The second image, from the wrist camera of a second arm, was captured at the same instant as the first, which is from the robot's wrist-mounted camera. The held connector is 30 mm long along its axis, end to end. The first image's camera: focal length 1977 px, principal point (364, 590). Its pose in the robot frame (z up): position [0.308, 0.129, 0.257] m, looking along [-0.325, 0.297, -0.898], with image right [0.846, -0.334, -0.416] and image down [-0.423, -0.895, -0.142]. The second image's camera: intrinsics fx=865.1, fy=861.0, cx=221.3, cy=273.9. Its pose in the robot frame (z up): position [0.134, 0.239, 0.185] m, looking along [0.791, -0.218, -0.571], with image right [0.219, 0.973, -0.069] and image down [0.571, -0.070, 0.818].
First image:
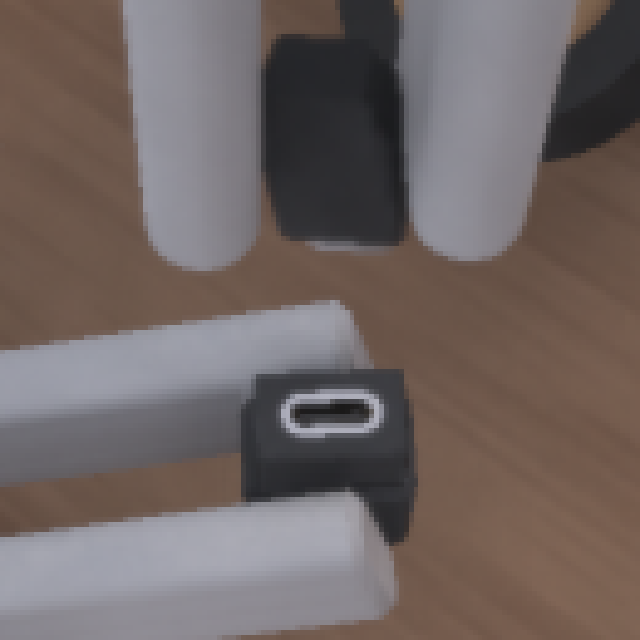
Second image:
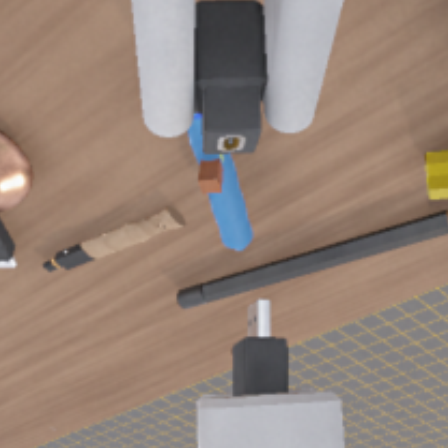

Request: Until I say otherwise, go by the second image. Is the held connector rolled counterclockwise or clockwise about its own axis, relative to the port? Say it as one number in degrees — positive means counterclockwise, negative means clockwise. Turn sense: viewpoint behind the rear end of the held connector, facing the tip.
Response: -11

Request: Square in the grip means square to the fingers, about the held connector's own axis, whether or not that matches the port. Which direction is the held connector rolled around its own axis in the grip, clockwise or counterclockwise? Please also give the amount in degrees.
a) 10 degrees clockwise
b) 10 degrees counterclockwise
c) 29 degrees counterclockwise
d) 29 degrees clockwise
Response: a

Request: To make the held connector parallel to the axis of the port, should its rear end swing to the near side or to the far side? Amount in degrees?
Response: Far side, 8 degrees

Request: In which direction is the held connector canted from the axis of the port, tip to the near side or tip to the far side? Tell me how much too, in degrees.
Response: Far side, 8 degrees

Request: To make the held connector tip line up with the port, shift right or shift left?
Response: Left

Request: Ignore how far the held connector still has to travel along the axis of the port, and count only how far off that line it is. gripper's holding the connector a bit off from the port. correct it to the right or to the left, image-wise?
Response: to the left

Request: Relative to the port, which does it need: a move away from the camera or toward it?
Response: toward

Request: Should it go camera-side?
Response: Yes.
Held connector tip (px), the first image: (352, 240)
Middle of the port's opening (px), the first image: (331, 413)
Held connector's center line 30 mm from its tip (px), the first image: (318, 67)
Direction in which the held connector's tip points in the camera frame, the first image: [0.08, 0.27, 0.96]
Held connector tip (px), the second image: (258, 303)
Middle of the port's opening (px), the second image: (231, 143)
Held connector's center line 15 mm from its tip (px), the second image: (259, 386)
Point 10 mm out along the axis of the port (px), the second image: (233, 196)
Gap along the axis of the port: 29.6 mm
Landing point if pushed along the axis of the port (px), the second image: (250, 144)
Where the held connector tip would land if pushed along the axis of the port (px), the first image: (338, 381)

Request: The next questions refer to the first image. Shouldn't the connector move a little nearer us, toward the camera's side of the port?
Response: Yes

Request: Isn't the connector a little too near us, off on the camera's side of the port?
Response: No
